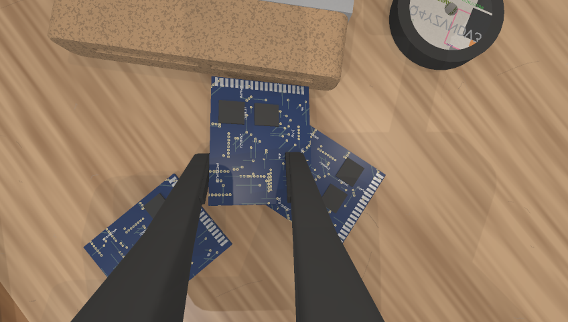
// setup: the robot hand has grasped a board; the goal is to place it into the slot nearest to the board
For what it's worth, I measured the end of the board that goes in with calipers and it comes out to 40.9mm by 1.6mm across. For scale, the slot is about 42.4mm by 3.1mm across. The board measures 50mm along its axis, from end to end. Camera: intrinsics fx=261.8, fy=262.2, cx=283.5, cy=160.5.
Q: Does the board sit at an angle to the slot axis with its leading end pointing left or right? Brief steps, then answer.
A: Leading end at (262, 82)
50 mm back along its center line: (262, 203)
If it were straight, that would be at (244, 201)
The difference has a component of 17.4 px right
At about 2.51 px/mm, that's 17.4 / 2.51 = 6.9 mm
Its back end leans asin(6.9 / 50) = 8° that way, so its leading end points left
Final answer: Left
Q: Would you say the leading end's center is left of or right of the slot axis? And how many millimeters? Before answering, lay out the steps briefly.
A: Leading end at (262, 82), slot at (261, 73)
Gap along the axis ≈ 2.7 mm
Pushed straight in, it lands at (263, 75)
Its miss has a component of 1.7 px right
Scale that way ≈ 2.44 px/mm
Offset = 1.7 / 2.44 = 0.7 mm
Final answer: Right, 0.7 mm
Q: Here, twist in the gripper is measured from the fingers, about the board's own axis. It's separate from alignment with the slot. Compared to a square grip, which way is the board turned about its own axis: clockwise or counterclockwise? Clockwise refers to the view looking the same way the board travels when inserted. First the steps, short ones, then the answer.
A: Across its leading end, its midline runs from (211, 76) to (307, 86)
Square in the fingers, that would run from (213, 82) to (310, 81)
So it's rolled about 14° clockwise
Final answer: Clockwise
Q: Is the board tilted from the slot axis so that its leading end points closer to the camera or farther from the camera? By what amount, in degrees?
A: Farther, 6 deg
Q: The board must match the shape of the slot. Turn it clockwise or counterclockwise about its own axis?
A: Counterclockwise
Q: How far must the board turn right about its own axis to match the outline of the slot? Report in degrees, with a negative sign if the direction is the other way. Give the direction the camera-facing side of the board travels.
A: -15
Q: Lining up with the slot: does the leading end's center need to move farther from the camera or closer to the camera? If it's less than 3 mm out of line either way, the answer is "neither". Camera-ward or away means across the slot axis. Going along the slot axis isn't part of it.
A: neither
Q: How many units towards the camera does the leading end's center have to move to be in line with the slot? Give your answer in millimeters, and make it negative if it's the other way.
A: 2.1
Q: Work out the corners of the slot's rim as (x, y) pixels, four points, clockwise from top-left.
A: (209, 64), (313, 79), (312, 82), (211, 68)
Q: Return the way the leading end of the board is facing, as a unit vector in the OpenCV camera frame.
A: [-0.02, -0.99, 0.14]
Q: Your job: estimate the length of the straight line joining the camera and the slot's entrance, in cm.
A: 11.3 cm
